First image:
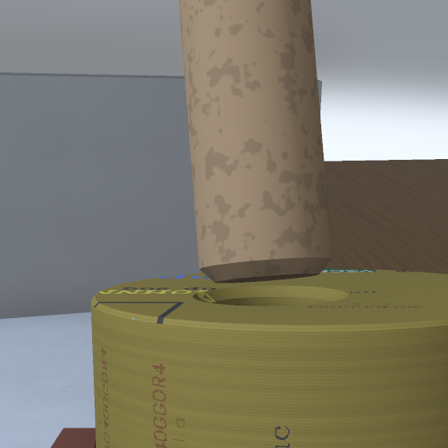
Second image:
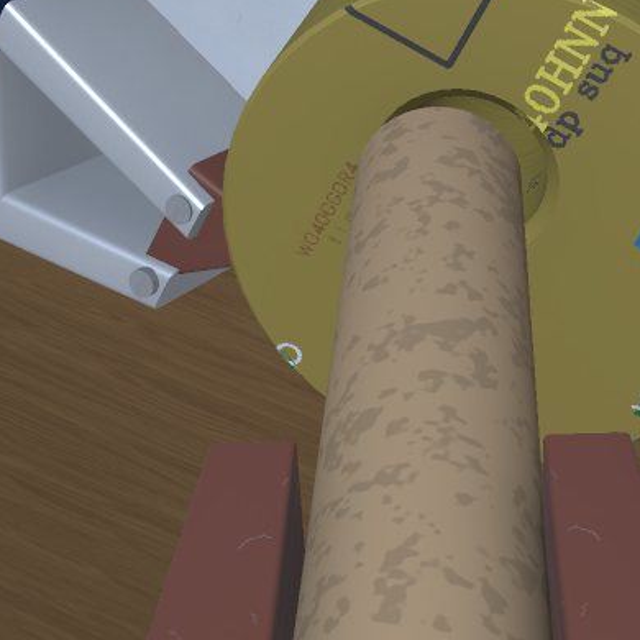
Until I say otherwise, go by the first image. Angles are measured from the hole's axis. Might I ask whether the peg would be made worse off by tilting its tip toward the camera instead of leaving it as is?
Yes
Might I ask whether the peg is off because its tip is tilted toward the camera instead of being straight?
Yes
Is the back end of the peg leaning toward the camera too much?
No
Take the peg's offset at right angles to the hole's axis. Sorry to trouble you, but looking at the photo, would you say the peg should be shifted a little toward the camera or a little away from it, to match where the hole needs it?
away
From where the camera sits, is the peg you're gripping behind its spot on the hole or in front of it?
In front
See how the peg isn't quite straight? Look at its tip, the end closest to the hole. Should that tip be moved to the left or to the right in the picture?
Left
